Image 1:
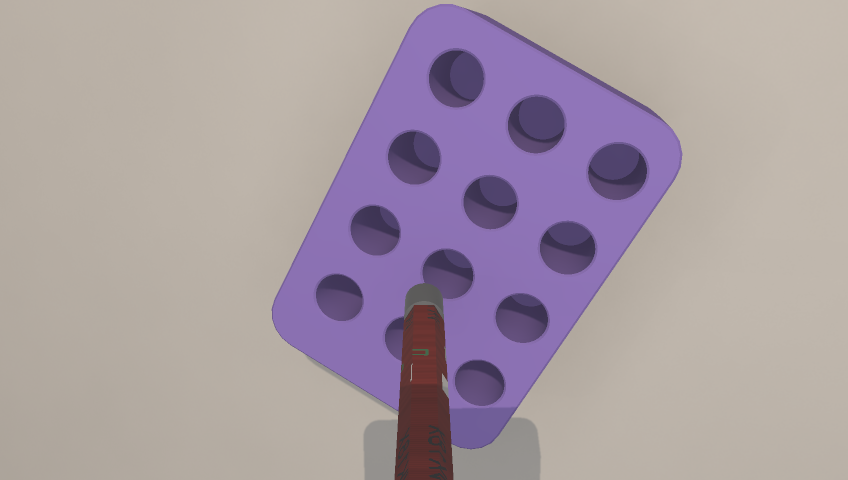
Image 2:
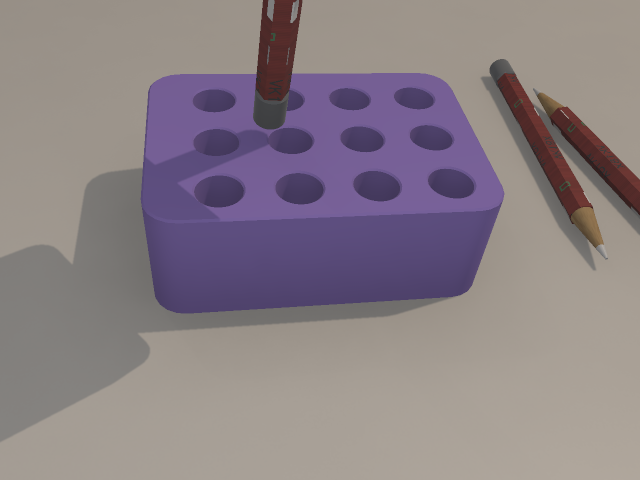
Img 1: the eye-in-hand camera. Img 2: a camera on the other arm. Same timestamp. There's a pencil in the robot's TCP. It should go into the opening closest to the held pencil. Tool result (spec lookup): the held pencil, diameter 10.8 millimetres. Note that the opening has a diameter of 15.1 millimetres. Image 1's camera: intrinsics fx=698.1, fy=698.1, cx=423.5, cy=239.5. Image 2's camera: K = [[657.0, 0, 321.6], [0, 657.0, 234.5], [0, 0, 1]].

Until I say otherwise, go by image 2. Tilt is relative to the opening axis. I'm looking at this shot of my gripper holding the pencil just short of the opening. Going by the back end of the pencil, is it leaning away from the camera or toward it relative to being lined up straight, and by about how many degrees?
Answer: Toward the camera, 13.3°
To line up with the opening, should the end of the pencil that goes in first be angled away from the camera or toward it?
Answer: toward
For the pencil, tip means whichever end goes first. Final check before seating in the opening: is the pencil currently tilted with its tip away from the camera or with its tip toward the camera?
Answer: It is tilted with its tip 13.3° away from the camera.
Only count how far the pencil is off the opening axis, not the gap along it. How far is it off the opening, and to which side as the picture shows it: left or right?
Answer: 8 mm to the left
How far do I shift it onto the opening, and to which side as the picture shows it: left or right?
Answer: 8 mm to the right
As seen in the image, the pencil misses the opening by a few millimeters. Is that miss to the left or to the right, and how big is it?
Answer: To the left, 8 mm
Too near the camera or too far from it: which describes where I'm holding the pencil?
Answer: Too far from it.
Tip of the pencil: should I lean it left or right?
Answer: Right.
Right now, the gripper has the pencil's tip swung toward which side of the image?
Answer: Left
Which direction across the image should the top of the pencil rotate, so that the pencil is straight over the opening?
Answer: Left
